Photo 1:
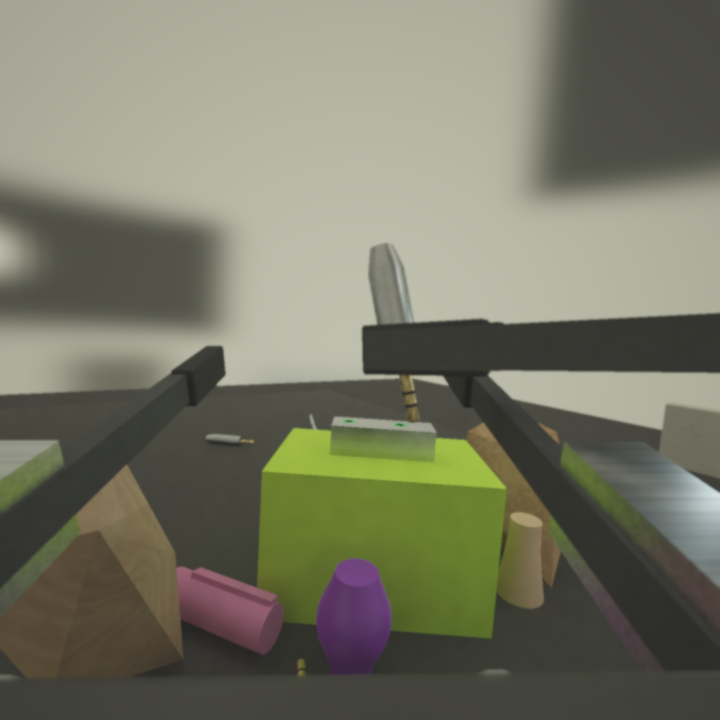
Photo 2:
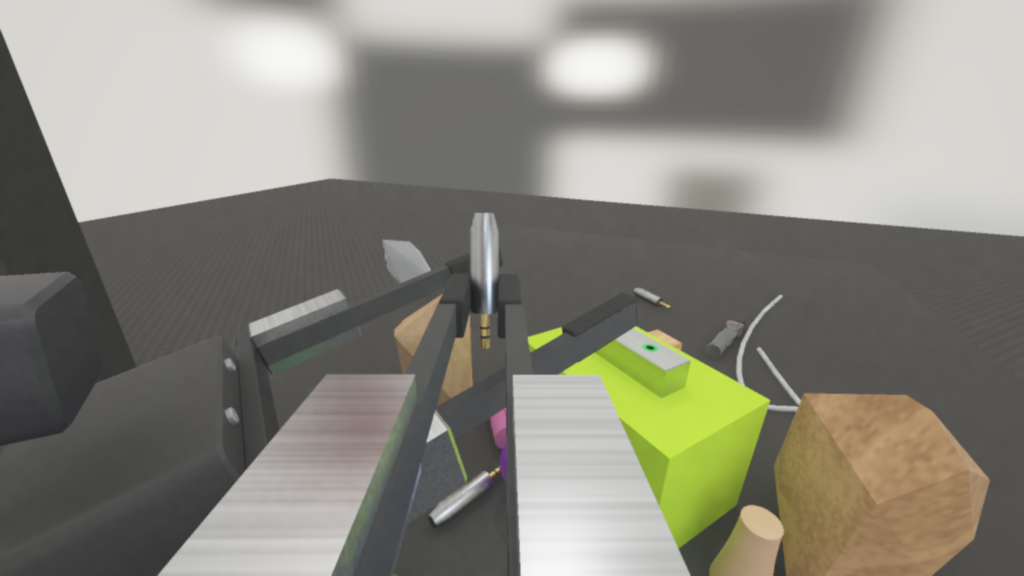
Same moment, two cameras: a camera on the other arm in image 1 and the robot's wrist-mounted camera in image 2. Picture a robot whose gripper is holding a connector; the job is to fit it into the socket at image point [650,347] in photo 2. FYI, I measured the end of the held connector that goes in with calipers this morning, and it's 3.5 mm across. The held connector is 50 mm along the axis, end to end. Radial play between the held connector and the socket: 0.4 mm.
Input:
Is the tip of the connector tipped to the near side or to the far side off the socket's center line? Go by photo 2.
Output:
Near side

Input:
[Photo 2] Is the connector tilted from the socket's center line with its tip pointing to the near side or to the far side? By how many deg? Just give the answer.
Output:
15.6° to the near side

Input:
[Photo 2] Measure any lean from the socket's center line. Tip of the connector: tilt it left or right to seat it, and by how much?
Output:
Left by 3.8°

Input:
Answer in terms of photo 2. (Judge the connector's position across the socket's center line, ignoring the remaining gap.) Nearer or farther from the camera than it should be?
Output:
nearer

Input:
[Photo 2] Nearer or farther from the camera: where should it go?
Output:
farther
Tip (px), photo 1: [413, 422]
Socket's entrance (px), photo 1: [399, 424]
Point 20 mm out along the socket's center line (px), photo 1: [402, 386]
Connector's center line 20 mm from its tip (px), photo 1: [400, 350]
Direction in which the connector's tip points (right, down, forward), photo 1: [0.18, 0.98, -0.05]
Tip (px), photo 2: [484, 348]
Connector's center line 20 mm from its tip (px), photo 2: [484, 295]
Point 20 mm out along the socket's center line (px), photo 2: [656, 311]
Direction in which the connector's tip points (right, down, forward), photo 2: [0.00, 0.99, 0.12]
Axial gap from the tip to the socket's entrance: 23 mm
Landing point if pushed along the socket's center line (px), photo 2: [485, 400]
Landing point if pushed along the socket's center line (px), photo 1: [407, 503]

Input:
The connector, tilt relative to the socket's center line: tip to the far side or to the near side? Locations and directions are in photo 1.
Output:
Near side

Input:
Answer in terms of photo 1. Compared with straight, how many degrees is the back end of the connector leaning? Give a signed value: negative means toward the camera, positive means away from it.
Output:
+6.2°
